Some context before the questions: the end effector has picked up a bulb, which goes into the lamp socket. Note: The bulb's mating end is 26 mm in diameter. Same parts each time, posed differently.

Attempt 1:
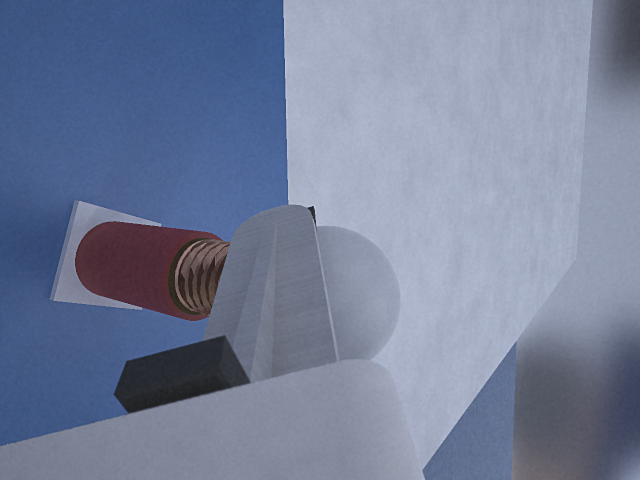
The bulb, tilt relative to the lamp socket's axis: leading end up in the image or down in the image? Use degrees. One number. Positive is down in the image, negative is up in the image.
0
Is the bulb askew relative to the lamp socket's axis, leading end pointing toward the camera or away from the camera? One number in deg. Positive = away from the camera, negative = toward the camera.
0
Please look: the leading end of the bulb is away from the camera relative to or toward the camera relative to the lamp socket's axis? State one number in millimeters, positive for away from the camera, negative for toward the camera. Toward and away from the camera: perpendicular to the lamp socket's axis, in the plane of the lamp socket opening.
+0.3
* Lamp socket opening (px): [200, 276]
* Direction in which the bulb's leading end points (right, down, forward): [-0.81, -0.08, 0.58]

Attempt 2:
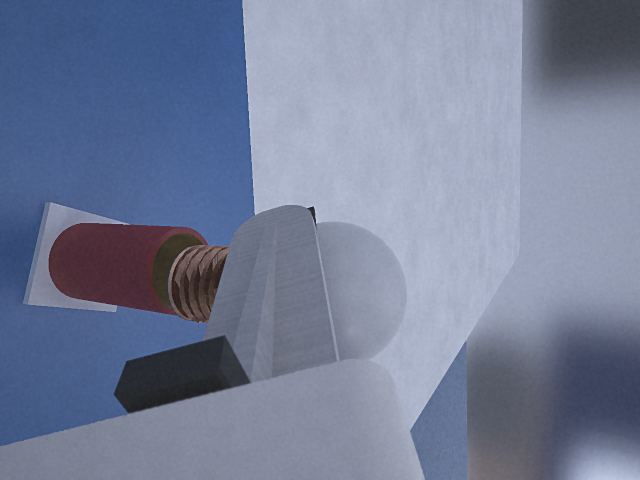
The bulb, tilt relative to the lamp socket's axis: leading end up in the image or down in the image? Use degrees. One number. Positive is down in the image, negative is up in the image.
+2
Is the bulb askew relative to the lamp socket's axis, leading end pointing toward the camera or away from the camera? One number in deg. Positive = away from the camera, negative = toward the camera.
-2
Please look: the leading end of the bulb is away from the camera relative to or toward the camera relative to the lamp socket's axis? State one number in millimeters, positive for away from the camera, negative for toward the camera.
-3.4
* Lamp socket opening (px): [182, 271]
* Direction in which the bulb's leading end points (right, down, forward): [-0.88, -0.02, 0.47]

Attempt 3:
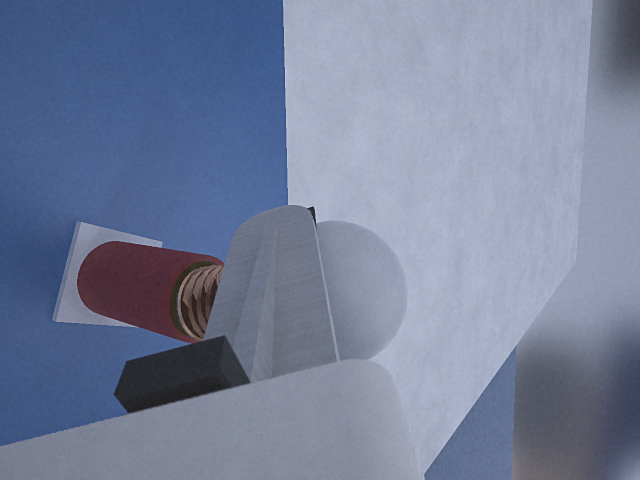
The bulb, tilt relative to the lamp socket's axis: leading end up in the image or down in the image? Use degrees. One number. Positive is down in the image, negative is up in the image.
+13
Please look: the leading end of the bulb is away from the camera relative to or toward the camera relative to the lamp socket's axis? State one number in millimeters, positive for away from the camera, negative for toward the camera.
-1.3
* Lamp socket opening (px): [201, 299]
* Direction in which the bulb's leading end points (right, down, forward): [-0.84, 0.13, 0.53]

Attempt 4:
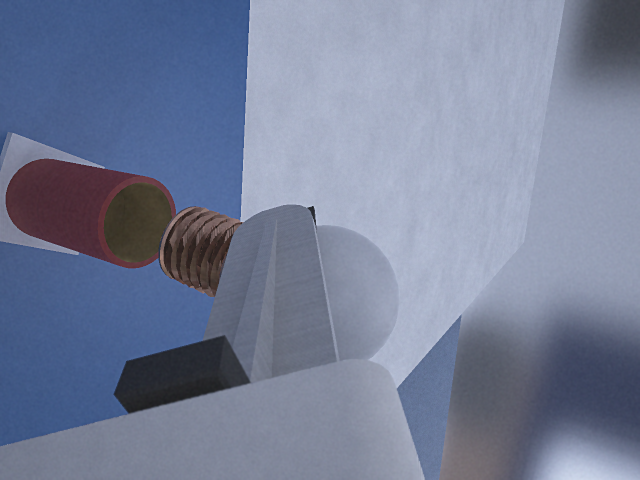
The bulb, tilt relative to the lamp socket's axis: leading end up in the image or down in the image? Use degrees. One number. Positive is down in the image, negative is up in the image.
-5
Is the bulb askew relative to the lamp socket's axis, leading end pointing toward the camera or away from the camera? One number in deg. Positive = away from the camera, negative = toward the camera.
-7
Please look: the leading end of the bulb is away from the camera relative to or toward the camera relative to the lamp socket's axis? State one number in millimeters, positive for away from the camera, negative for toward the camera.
+6.8
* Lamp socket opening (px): [140, 222]
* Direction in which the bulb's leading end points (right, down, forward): [-0.86, -0.30, 0.40]

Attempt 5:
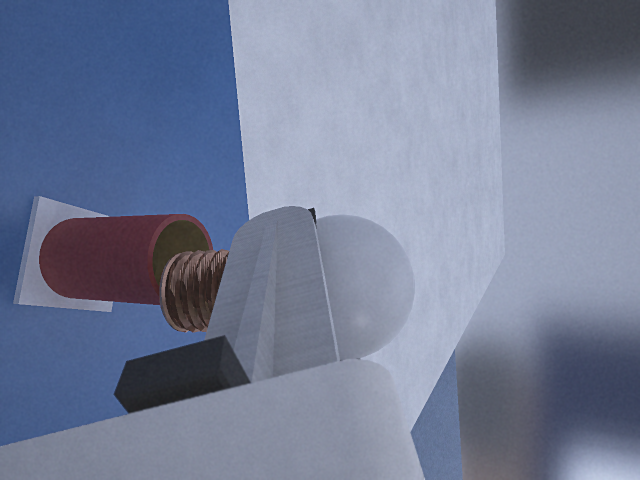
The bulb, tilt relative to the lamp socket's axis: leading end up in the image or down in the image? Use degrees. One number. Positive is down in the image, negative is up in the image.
+4
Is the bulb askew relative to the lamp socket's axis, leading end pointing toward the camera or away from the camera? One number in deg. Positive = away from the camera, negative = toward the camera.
-11
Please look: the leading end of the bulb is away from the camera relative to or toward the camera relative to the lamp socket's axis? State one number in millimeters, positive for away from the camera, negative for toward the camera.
-5.4
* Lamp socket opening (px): [183, 260]
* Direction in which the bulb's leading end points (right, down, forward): [-0.96, 0.06, 0.28]

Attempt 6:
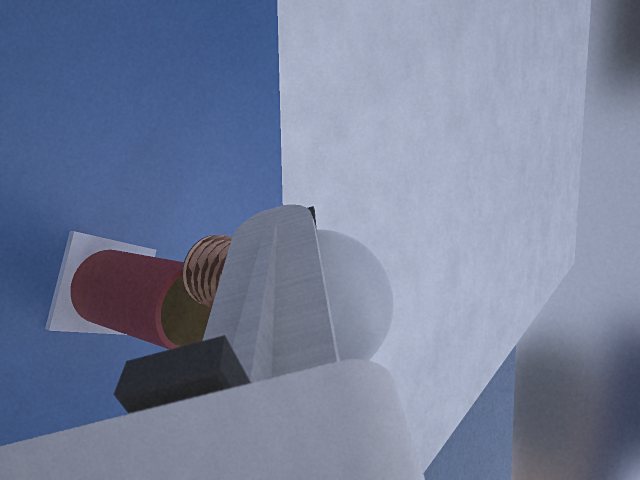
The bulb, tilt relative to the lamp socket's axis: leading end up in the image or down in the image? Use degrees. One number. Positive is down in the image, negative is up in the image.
-5
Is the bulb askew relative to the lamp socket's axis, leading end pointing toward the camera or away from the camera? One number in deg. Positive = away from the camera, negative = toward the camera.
+7
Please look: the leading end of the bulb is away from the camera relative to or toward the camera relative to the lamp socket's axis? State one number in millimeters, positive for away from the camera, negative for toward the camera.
+1.6
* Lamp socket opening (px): [193, 308]
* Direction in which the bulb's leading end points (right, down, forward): [-0.72, -0.14, 0.68]

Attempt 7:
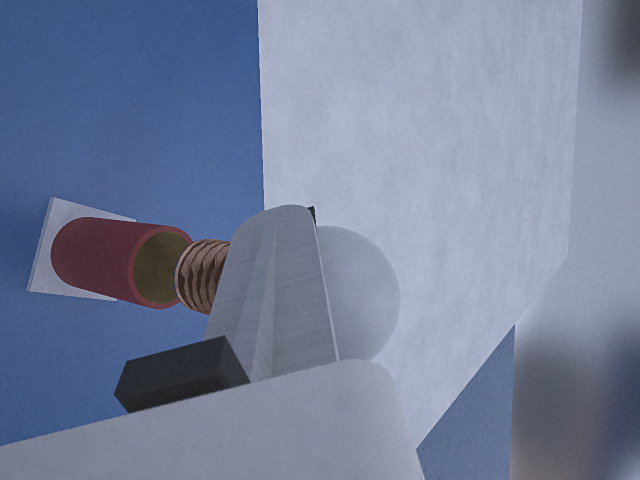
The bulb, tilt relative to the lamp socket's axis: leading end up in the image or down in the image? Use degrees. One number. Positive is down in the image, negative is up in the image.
0
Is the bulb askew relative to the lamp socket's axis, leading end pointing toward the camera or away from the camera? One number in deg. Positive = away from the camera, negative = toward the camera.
0
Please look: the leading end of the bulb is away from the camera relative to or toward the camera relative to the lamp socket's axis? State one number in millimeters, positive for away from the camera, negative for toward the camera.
0.0
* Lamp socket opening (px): [165, 267]
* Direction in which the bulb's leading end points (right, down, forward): [-0.81, -0.09, 0.58]

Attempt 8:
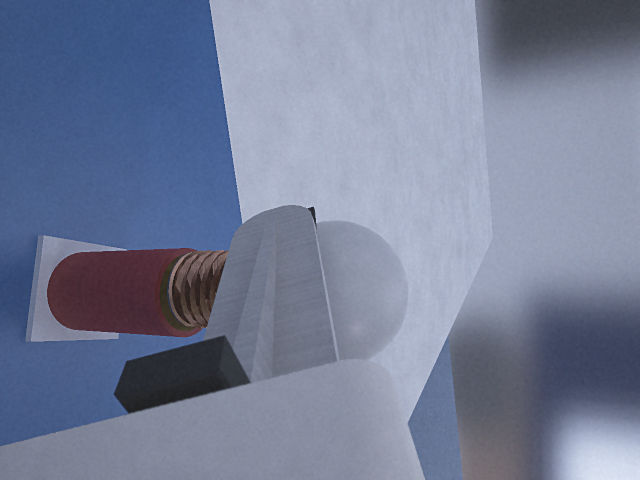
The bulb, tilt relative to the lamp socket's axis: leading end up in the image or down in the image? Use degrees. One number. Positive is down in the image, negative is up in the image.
-1
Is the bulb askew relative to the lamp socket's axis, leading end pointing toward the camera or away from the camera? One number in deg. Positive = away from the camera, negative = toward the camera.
0
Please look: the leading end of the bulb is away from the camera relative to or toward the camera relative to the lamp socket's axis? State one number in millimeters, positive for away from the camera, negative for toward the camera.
-5.1
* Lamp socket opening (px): [188, 292]
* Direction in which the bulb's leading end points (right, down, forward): [-0.89, 0.02, 0.46]
